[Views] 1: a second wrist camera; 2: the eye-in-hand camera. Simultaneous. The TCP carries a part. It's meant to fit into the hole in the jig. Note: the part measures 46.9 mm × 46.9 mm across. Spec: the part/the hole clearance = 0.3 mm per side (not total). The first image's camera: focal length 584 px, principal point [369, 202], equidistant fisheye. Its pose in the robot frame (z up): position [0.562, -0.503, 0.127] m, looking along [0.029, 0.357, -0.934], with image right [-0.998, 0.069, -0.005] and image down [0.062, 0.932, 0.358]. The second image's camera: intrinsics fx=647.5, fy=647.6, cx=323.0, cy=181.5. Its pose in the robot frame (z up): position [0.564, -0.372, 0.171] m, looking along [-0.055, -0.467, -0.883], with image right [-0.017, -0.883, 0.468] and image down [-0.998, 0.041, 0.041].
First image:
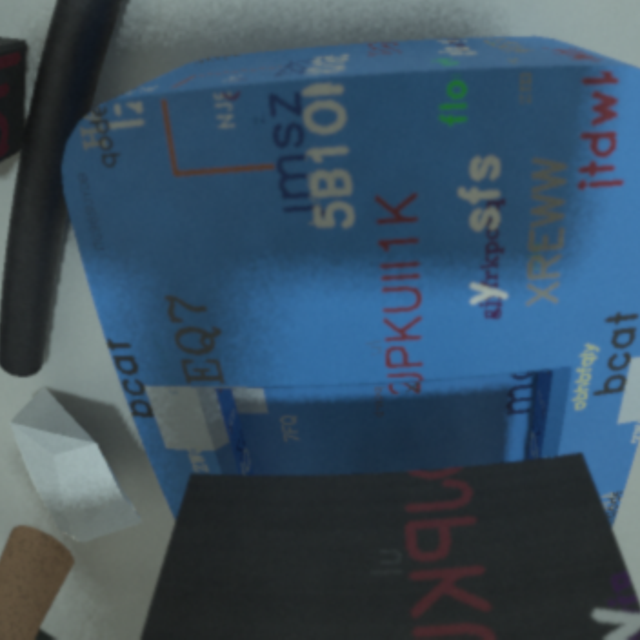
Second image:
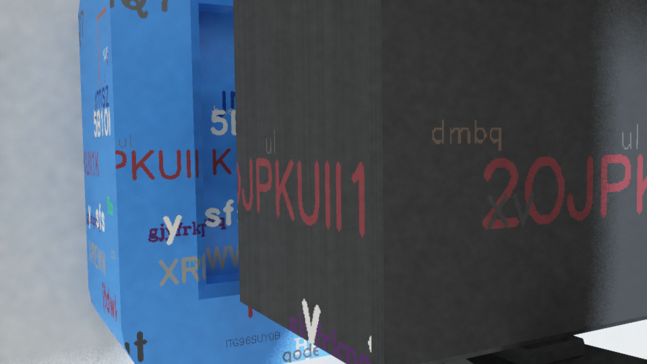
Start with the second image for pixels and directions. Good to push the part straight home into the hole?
Yes. It's lined up and straight, so slide it straight in.
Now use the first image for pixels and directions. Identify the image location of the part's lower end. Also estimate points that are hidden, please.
[393, 573]
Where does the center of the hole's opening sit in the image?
[391, 505]
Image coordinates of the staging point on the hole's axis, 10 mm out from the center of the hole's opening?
[393, 555]
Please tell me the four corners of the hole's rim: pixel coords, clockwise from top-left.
[211, 397], [556, 378], [524, 569], [270, 582]
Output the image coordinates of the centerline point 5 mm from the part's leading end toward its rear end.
[394, 601]
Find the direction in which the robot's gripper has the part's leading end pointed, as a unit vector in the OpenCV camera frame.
[0.00, -0.36, 0.93]
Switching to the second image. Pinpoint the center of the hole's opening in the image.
[331, 143]
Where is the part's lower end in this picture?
[368, 142]
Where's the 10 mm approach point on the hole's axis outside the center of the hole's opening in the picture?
[359, 142]
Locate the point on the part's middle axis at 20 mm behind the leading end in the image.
[445, 141]
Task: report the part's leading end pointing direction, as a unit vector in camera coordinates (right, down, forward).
[-0.47, -0.05, 0.88]
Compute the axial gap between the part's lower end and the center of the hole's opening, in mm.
13
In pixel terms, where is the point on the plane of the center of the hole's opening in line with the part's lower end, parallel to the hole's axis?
[330, 143]
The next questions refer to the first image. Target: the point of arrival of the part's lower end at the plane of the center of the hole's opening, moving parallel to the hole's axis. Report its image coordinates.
[391, 505]
